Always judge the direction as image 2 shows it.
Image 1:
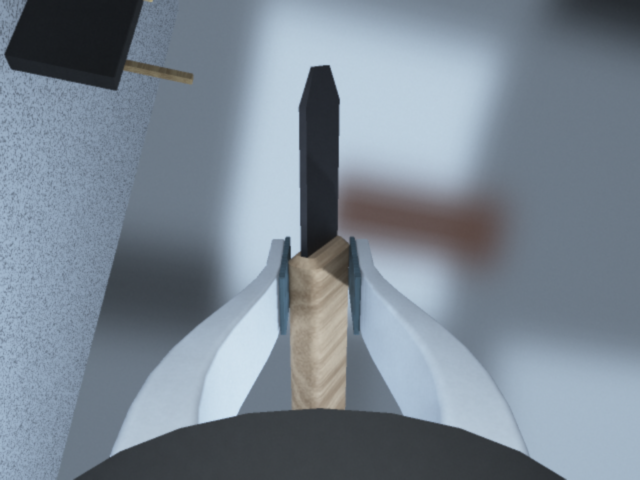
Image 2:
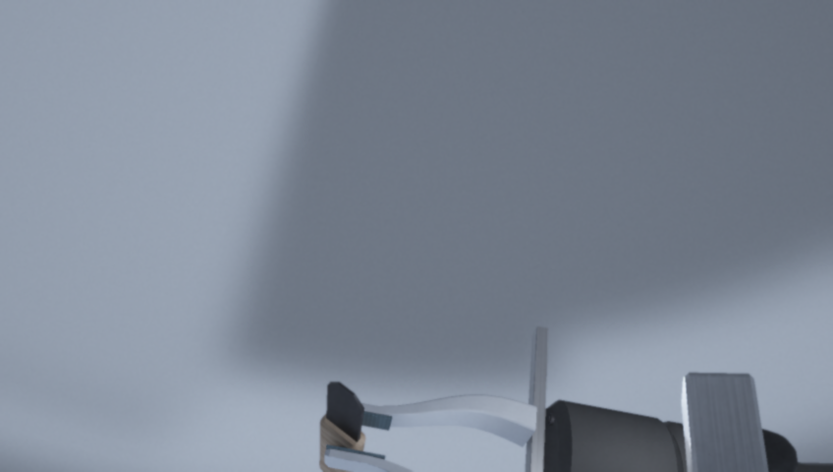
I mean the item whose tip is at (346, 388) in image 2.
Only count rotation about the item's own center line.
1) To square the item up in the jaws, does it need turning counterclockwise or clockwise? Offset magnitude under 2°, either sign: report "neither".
Counterclockwise

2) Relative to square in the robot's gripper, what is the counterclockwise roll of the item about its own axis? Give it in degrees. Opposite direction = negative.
-28

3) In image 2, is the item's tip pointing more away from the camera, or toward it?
Toward
